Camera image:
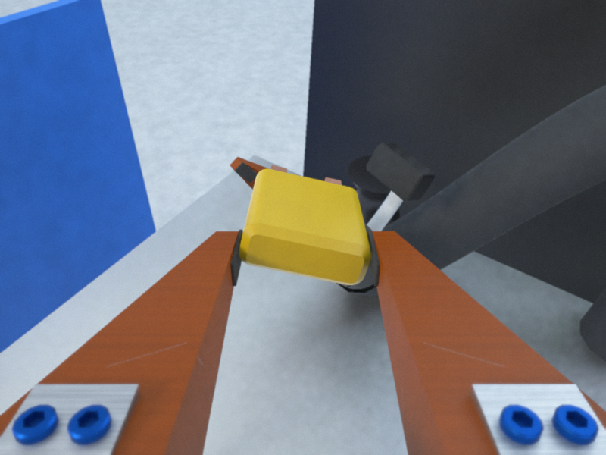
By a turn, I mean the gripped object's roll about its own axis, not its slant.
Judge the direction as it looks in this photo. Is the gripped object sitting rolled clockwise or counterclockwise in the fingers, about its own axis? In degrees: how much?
14° clockwise

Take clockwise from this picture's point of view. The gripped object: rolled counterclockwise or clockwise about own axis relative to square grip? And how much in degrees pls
14° clockwise
